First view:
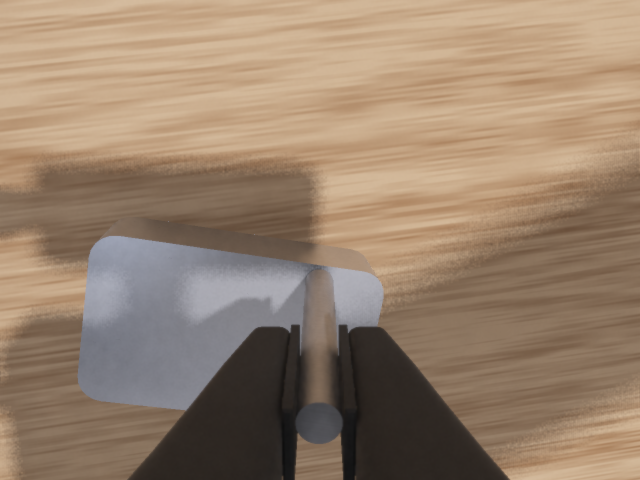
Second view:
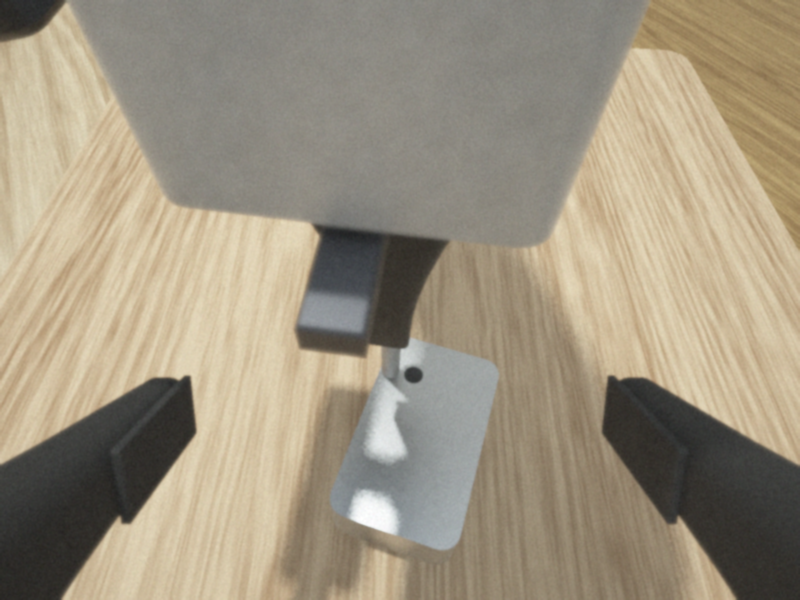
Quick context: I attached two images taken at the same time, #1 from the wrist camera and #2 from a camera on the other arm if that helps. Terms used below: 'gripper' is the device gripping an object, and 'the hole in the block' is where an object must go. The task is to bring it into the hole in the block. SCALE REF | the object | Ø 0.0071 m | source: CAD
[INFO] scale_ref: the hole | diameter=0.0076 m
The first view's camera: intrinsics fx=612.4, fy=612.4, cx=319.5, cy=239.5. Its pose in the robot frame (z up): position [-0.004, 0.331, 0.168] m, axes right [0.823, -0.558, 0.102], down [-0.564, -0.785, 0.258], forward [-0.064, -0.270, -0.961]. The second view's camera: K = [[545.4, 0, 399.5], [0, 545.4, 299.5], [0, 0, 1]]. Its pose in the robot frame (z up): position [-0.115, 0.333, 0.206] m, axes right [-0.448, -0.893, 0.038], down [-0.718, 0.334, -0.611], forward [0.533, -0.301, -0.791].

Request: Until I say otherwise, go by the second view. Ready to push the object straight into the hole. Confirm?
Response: Not yet. Swing the object's tail end 5.8° to the far side, pivoting on its tip. Shift the object 0.009 m right and 0.001 m to the near side. Then slide it straight in.
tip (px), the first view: x=319, y=282
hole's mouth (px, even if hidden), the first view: x=318, y=314
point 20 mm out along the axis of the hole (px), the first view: x=326, y=347
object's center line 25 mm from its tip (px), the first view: x=319, y=320
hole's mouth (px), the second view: x=413, y=374
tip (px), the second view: x=390, y=369
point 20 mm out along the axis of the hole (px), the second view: x=416, y=346
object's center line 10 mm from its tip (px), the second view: x=390, y=358
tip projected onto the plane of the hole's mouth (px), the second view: x=390, y=371
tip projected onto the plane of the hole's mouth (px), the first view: x=318, y=280
